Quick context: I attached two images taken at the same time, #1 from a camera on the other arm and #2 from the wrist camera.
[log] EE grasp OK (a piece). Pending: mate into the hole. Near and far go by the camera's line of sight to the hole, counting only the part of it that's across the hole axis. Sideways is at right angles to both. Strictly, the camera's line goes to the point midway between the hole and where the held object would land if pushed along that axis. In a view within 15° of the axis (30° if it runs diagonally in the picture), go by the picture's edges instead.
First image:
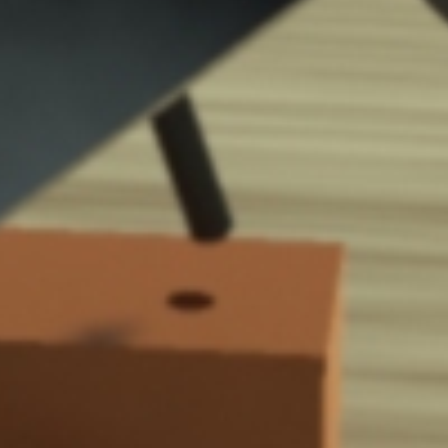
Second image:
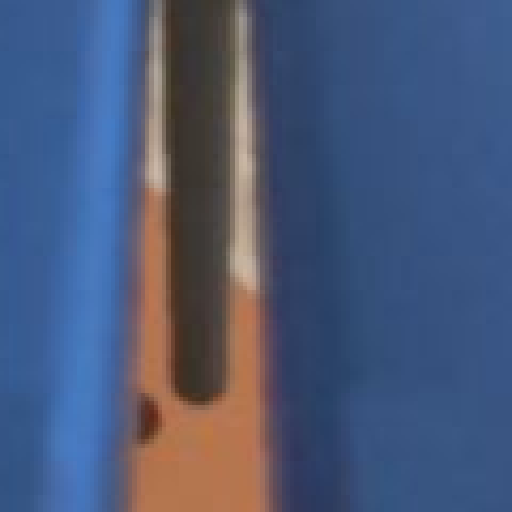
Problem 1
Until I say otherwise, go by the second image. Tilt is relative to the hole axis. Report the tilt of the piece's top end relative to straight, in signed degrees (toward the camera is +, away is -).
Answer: +13.8°
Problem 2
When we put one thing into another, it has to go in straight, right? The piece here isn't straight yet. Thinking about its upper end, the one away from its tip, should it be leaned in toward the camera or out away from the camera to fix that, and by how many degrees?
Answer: Out away from the camera, 13.8 degrees.
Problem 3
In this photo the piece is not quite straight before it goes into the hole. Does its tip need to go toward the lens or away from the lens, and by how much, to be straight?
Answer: Toward the lens, 13.8°
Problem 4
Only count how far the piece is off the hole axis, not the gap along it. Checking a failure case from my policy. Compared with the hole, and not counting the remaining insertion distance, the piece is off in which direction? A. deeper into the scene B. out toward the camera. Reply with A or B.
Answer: A
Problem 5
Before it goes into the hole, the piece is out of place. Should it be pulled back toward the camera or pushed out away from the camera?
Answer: Pulled back
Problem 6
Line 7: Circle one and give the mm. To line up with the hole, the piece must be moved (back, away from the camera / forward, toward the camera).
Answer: Forward, toward the camera, 2 mm
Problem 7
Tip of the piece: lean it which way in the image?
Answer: Left
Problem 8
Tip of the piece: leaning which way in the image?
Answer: Right
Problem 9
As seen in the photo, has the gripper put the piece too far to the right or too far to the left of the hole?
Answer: It has put it too far to the right.
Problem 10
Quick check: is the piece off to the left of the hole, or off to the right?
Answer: It's off to the right.
